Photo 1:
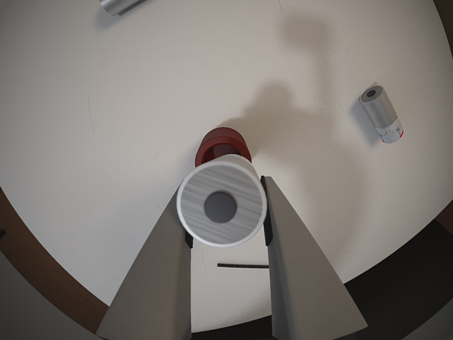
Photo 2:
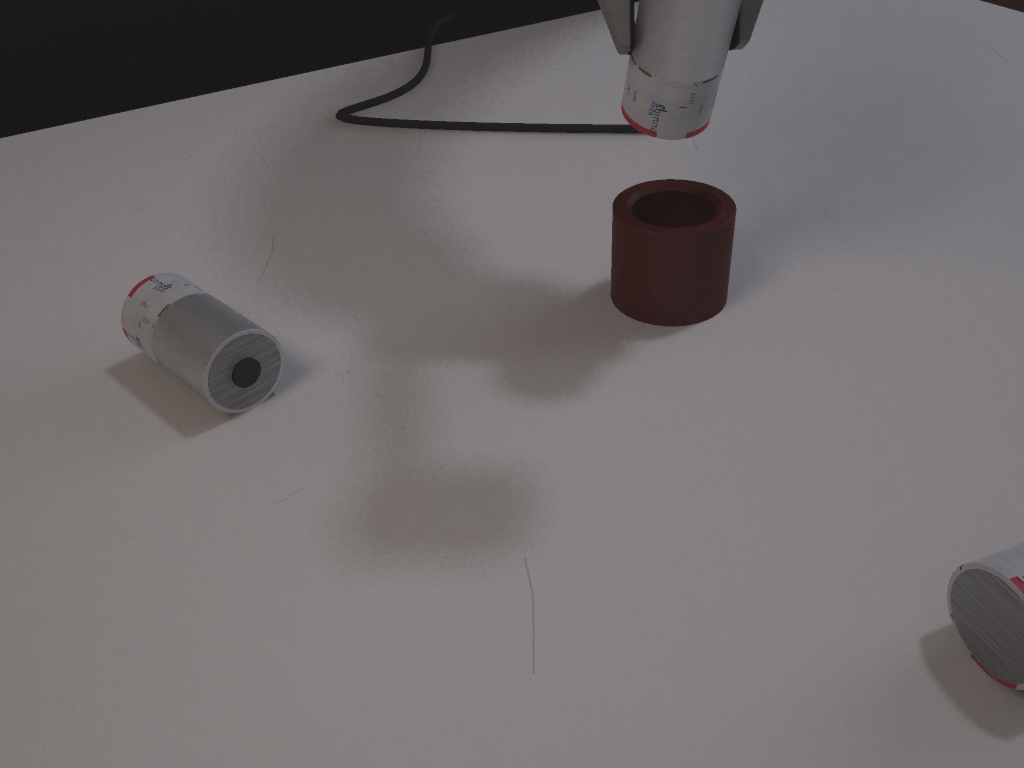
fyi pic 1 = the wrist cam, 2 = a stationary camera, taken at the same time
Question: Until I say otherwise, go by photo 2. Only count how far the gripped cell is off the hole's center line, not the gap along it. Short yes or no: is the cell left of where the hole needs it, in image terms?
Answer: Yes
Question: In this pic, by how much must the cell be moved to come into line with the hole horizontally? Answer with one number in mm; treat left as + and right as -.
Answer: -5 mm
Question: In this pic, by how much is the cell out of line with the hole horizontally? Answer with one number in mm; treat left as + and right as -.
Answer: +5 mm
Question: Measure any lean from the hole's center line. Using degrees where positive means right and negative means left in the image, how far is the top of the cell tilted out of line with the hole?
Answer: 7.9°
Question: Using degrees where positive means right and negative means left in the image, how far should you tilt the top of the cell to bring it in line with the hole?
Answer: -7.9°
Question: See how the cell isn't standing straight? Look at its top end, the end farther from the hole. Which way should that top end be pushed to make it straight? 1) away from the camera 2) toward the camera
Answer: 1
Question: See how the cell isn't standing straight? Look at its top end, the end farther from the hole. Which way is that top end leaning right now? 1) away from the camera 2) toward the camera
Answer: 2
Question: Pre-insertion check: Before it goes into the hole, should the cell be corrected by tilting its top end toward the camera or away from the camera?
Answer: Its top end should be tilted 15.0° away from the camera.
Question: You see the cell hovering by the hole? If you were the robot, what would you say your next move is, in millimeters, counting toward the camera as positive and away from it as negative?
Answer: -6 mm
